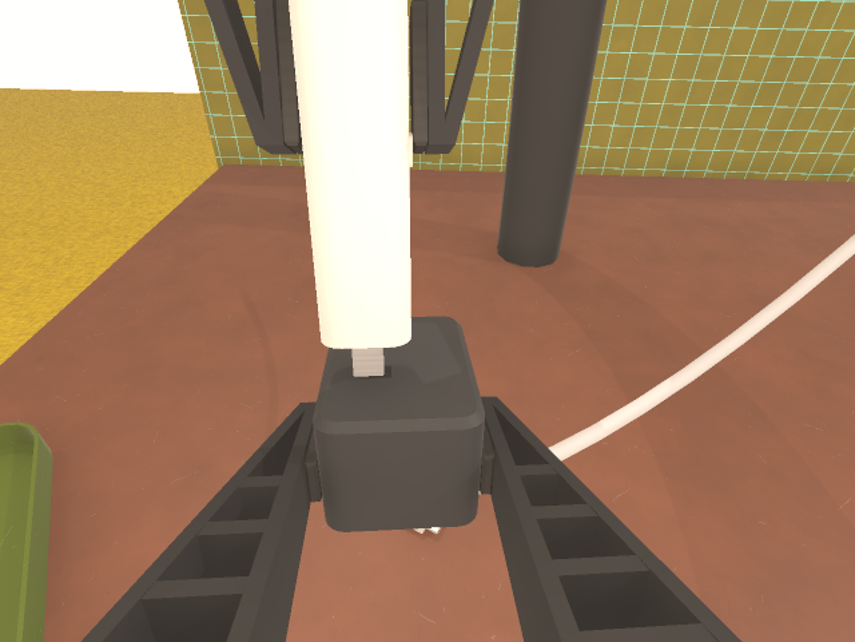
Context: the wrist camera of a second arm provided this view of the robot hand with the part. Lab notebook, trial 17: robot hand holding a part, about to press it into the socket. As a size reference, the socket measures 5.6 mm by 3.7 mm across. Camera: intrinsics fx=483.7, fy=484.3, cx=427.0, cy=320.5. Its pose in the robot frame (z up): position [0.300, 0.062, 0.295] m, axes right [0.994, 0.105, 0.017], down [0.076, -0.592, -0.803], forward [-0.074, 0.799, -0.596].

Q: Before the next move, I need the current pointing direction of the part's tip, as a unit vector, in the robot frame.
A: [0.04, -0.21, -0.98]
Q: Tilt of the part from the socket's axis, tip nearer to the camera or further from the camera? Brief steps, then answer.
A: Tip at (369, 371)
30 mm back along its center line: (359, 186)
If it were straight, that would be at (358, 189)
The difference has a component of 2.6 px further from the camera
At about 1.55 px/mm, that's 2.6 / 1.55 = 1.7 mm
Its rear end leans asin(1.7 / 30) = 3° that way, so its tip points nearer to the camera
So: Nearer
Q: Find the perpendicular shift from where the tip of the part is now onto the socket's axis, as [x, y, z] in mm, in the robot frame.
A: [0.8, 0.9, -0.1]
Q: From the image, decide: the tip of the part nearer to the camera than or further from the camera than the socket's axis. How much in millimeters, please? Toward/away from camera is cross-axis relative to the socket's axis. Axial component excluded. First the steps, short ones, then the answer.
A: Tip at (369, 371), socket at (374, 371)
Gap along the axis ≈ 0.6 mm
Pushed straight in, it lands at (369, 374)
Its miss has a component of 2.3 px nearer to the camera
Scale that way ≈ 3.3 px/mm
Offset = 2.3 / 3.3 = 0.7 mm
So: Nearer, 0.7 mm
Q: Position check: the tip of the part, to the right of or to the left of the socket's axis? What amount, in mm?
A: Left, 0.9 mm
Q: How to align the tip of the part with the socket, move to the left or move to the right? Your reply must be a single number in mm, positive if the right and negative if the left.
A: 0.9
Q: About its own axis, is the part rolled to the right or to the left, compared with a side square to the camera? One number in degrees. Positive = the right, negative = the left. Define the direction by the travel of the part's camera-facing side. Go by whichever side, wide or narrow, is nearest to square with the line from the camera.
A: -4
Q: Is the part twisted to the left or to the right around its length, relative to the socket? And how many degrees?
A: 0°
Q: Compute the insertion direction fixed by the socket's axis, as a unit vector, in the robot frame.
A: [0.03, -0.16, -0.99]
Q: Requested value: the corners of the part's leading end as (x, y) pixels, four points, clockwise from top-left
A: (354, 367), (384, 366), (383, 375), (353, 376)
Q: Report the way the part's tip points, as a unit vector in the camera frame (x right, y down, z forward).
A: [0.00, 0.91, 0.41]
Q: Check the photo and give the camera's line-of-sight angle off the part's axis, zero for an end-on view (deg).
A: 60°
